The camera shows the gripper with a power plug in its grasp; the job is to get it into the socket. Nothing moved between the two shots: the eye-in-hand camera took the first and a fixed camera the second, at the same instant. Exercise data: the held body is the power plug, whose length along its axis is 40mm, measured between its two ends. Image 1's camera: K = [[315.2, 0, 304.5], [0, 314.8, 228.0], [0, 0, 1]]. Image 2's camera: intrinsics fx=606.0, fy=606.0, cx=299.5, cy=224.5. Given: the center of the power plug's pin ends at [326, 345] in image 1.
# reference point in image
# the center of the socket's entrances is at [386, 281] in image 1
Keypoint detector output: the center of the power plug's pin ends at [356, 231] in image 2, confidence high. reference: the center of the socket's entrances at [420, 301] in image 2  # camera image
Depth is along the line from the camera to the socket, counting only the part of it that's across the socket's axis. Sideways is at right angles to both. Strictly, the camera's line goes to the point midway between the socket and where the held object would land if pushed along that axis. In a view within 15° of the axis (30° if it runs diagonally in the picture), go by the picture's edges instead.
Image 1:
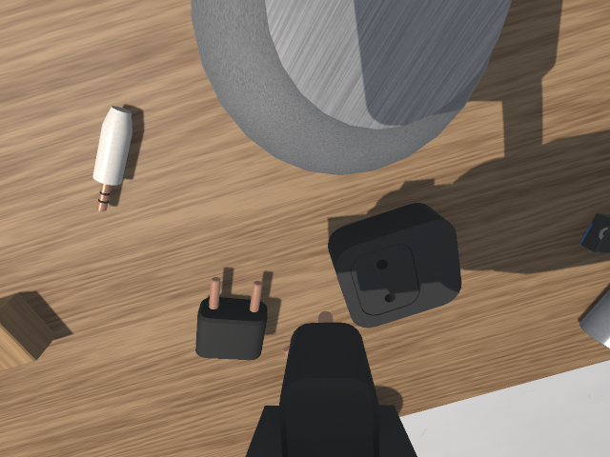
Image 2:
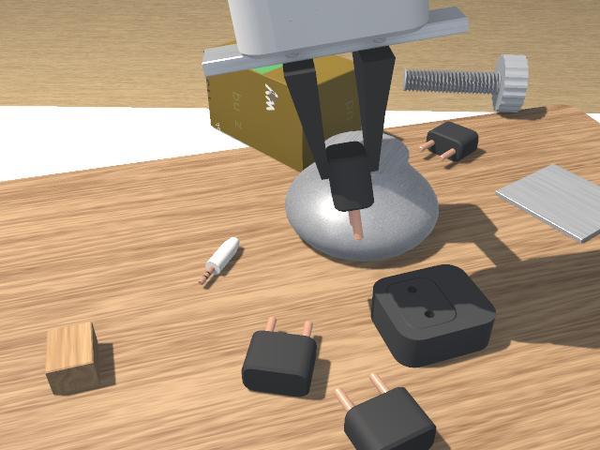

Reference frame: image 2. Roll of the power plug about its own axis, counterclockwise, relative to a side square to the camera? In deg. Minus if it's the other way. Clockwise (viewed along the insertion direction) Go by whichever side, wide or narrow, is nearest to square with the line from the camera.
3

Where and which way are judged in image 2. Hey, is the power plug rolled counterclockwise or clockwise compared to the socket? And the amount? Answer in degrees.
Clockwise, 16°

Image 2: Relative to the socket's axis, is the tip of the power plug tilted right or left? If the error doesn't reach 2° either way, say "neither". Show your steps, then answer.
Tip at [356, 231]
30 mm back along its center line: [348, 171]
If it were straight, that would be at [360, 178]
The difference has a component of 13.3 px left
At about 2.19 px/mm, that's 13.3 / 2.19 = 6.1 mm
Its tail end leans asin(6.1 / 30) = 12° that way, so its tip points right
So: Right

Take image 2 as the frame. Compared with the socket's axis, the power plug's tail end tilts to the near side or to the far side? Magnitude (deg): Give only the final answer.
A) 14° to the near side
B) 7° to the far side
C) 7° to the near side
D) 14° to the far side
D
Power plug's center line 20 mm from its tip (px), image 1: [327, 388]
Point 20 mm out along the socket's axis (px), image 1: [403, 311]
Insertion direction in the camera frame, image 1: [-0.11, -0.43, 0.90]
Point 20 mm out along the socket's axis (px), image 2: [425, 271]
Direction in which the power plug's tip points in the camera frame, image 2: [0.16, 0.93, 0.34]
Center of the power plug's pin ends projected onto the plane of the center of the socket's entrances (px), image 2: [353, 293]
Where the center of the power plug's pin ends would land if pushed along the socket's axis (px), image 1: [310, 273]
